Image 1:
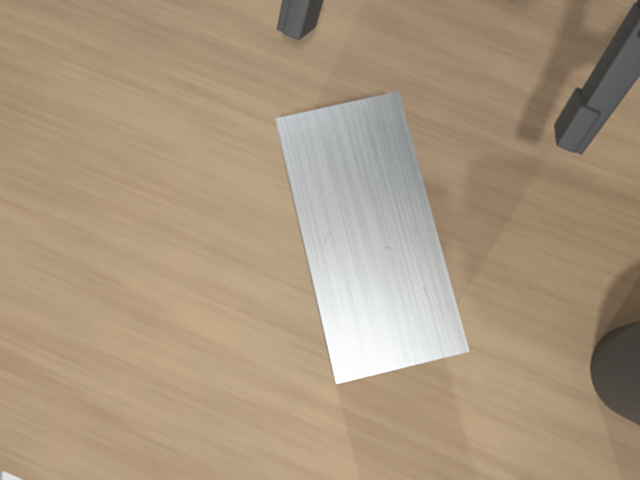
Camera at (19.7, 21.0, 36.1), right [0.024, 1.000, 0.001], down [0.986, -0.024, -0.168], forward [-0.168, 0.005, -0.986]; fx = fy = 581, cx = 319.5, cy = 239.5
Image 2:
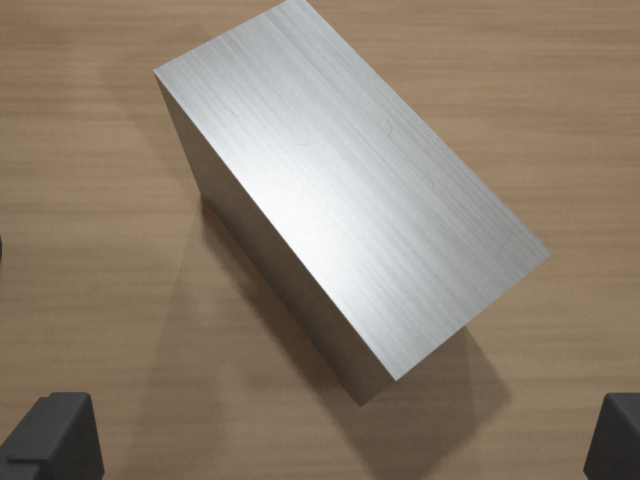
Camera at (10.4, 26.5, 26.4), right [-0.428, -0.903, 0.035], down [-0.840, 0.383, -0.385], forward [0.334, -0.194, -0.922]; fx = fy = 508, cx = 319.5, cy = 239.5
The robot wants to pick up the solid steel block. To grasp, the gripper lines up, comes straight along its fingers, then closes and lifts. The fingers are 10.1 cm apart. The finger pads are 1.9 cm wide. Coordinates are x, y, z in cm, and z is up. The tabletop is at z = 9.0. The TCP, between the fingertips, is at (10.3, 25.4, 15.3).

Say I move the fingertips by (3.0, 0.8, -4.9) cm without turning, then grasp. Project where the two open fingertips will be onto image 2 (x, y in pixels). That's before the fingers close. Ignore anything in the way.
(105, 356) and (431, 357)

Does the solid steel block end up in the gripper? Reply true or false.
false

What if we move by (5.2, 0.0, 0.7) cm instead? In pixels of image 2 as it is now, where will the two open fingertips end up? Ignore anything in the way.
(22, 206) and (469, 212)

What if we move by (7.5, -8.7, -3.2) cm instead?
(323, 106) and (613, 112)

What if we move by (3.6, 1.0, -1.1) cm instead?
(33, 308) and (447, 311)

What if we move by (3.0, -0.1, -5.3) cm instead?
(135, 347) and (450, 348)

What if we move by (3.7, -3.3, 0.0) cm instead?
(191, 220) and (607, 225)
